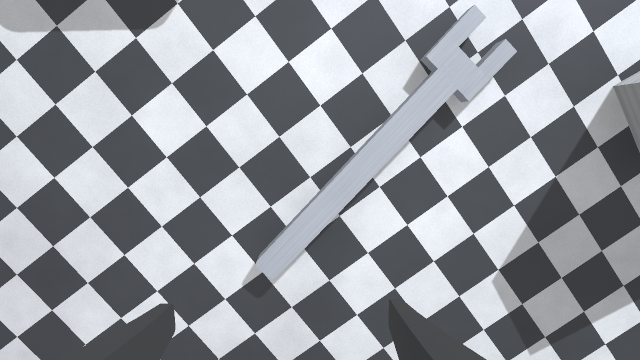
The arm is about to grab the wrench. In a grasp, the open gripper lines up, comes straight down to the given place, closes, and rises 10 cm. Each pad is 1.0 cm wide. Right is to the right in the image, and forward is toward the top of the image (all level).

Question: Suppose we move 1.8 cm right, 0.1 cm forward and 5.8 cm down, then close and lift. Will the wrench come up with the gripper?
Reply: No.

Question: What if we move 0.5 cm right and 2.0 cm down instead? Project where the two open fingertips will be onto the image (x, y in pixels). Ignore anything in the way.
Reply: (210, 286) and (390, 283)
